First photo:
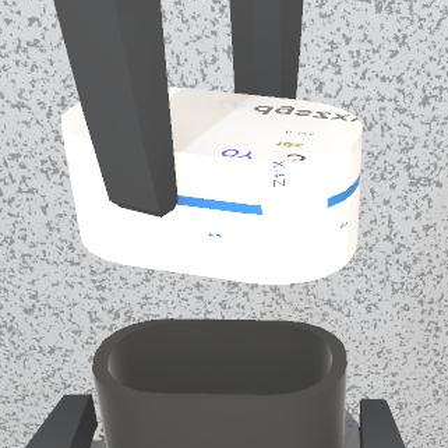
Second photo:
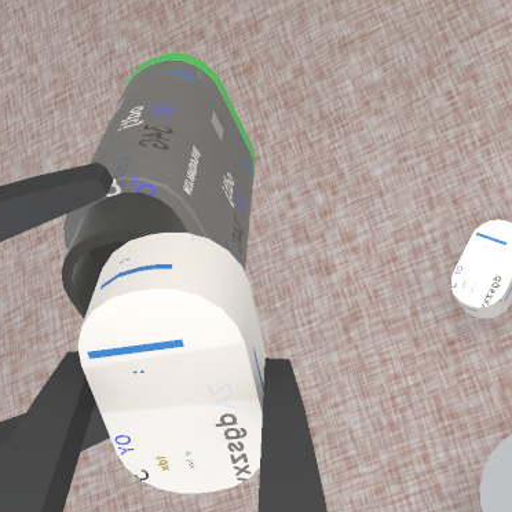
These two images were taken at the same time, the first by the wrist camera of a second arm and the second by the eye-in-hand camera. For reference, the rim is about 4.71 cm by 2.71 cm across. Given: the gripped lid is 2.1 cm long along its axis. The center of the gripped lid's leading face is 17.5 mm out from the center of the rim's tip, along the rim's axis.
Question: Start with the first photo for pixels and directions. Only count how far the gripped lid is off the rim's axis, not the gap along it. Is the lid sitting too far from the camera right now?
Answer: Yes
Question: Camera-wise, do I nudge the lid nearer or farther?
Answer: nearer
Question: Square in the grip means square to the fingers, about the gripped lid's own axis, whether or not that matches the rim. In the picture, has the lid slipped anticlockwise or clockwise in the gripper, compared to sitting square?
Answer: anticlockwise
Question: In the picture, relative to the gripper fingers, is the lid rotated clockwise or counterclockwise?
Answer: It's rotated counterclockwise.
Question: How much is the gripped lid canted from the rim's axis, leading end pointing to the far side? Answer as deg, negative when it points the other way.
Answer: 0
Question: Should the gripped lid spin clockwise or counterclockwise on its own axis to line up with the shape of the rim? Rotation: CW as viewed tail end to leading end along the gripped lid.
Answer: Counterclockwise
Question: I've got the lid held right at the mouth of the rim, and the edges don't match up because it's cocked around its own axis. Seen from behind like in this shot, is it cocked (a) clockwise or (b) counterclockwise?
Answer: a
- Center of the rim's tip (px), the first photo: [221, 356]
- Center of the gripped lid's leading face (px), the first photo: [219, 236]
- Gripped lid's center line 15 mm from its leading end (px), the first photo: [214, 157]
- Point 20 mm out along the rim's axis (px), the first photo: [214, 259]
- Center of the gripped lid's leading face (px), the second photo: [188, 338]
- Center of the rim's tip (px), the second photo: [144, 317]
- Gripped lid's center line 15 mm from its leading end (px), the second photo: [181, 381]
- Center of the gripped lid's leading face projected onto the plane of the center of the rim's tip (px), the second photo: [195, 295]
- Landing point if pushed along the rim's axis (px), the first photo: [225, 318]
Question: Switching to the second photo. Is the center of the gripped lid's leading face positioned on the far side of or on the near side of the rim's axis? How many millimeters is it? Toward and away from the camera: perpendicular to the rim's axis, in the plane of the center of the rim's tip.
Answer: 9.3 mm to the near side
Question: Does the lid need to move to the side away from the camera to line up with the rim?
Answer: Yes
